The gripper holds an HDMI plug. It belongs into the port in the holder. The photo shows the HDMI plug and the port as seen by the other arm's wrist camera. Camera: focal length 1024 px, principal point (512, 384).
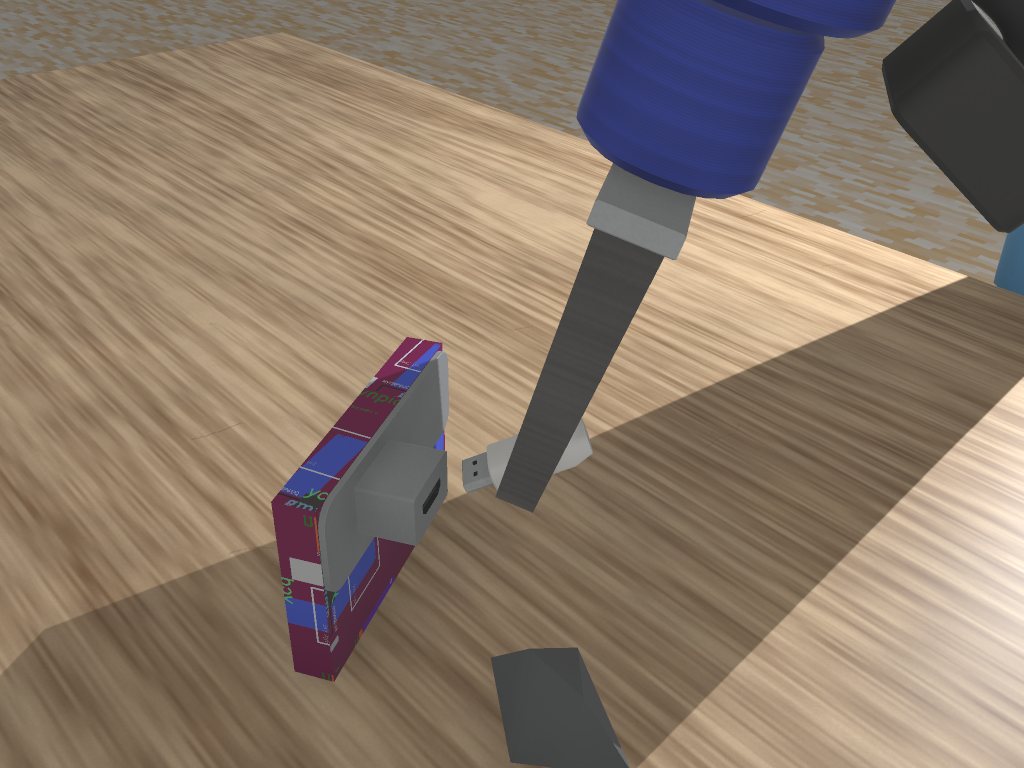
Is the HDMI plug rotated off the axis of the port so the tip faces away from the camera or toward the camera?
toward
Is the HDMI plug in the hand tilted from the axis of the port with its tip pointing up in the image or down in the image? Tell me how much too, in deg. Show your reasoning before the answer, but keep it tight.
Tip at (464, 478)
30 mm back along its center line: (557, 446)
If it were straight, that would be at (559, 497)
The difference has a component of 50.5 px up in the image
At about 3.34 px/mm, that's 50.5 / 3.34 = 15.1 mm
Its rear end leans asin(15.1 / 30) = 30° that way, so its tip points down in the image
Answer: down, 30°
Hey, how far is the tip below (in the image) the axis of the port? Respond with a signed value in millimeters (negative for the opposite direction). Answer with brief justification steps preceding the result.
Tip at (464, 478), port at (431, 497)
Gap along the axis ≈ 8.4 mm
Pushed straight in, it lands at (439, 473)
Its miss has a component of 25.3 px up in the image
Scale that way ≈ 3.29 px/mm
Offset = 25.3 / 3.29 = 7.7 mm
Answer: -7.7
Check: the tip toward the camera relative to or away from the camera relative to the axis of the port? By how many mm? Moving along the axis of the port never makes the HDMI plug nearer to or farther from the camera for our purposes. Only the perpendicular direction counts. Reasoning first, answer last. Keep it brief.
Tip at (464, 478), port at (431, 497)
Gap along the axis ≈ 8.4 mm
Pushed straight in, it lands at (439, 473)
Its miss has a component of 2.1 px away from the camera
Scale that way ≈ 0.98 px/mm
Offset = 2.1 / 0.98 = 2.1 mm
Answer: away, 2.1 mm
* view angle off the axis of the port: 73°
